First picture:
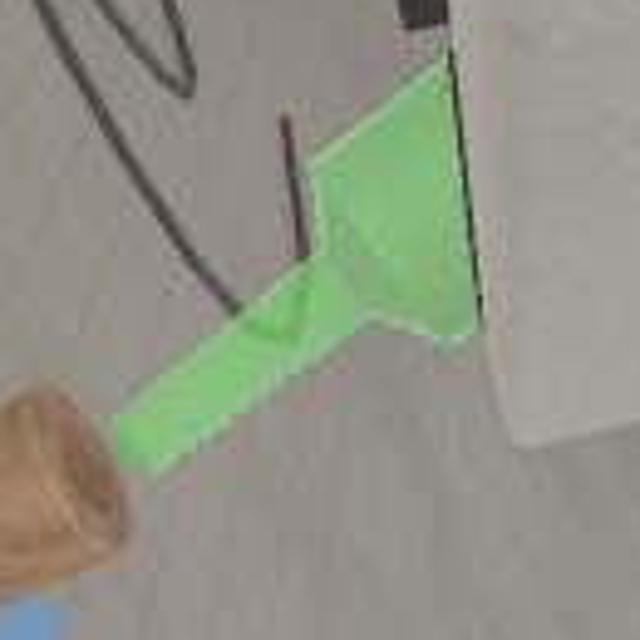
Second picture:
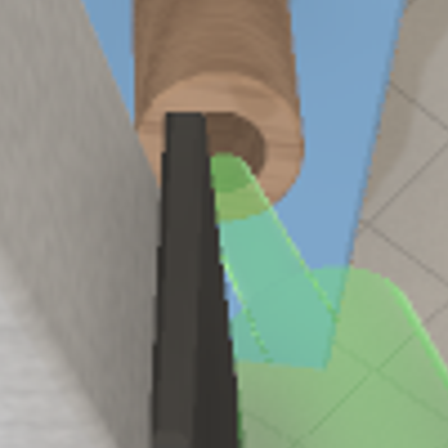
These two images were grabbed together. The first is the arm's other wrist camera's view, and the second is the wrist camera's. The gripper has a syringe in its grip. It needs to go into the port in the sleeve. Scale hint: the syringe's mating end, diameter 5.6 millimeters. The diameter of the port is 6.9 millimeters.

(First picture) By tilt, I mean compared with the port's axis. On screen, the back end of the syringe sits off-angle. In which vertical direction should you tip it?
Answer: Down

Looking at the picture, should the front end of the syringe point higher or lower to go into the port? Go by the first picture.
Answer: higher

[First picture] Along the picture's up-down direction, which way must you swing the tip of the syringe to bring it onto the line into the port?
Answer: Upward

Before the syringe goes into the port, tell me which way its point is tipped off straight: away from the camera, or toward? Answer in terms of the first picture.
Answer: Toward

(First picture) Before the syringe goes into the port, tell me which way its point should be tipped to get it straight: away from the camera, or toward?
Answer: Away
